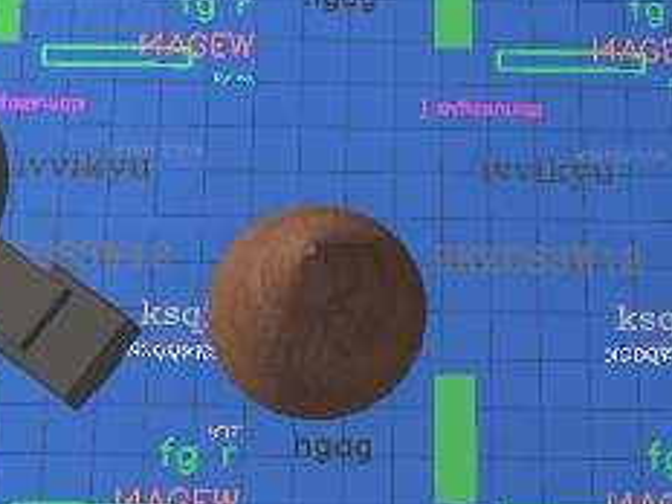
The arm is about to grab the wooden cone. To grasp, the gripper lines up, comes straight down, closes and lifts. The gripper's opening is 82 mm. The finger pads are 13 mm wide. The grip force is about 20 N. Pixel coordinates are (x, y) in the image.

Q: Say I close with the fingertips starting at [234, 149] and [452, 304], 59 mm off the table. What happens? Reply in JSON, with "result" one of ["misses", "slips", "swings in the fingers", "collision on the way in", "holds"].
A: {"result": "slips"}
